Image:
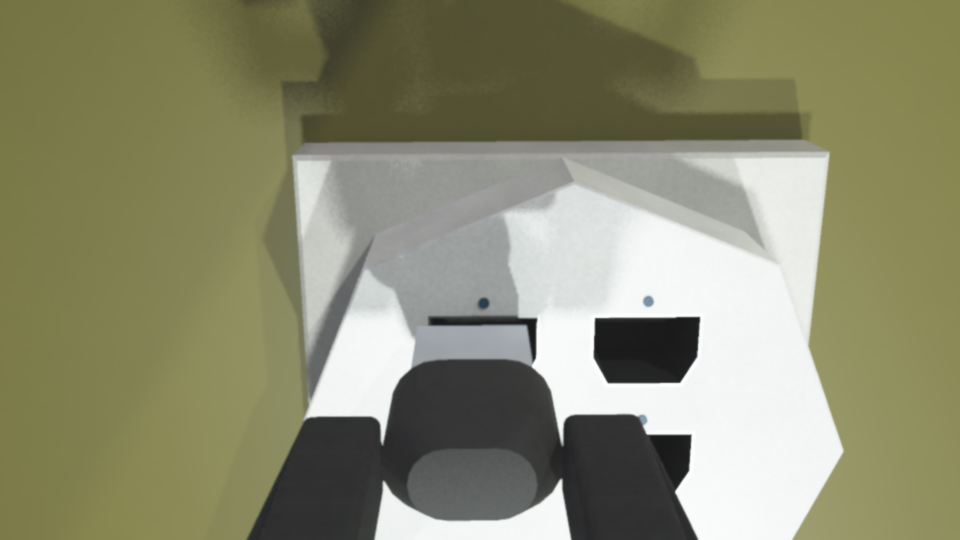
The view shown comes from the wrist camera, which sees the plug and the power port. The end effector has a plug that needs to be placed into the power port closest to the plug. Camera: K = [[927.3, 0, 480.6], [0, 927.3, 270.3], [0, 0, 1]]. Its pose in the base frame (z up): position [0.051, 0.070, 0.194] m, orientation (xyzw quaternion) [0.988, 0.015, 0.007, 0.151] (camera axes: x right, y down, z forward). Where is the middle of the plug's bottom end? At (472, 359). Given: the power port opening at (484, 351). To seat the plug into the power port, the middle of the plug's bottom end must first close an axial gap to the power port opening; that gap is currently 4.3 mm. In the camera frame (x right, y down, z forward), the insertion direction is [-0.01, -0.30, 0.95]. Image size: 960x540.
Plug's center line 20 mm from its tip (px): (472, 410)
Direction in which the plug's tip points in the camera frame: [-0.01, -0.30, 0.95]
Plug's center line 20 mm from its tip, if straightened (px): (472, 410)
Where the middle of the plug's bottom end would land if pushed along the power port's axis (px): (472, 350)
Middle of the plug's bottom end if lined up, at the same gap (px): (484, 361)

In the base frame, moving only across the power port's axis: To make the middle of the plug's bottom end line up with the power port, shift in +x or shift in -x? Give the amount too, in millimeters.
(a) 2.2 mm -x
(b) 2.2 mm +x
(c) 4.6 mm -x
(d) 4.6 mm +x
b

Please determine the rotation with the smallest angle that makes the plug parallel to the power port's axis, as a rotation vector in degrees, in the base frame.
[0, 0, 0]

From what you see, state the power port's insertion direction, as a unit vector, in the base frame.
[0.00, 0.00, -1.00]

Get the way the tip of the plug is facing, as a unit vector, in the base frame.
[0.00, 0.00, -1.00]
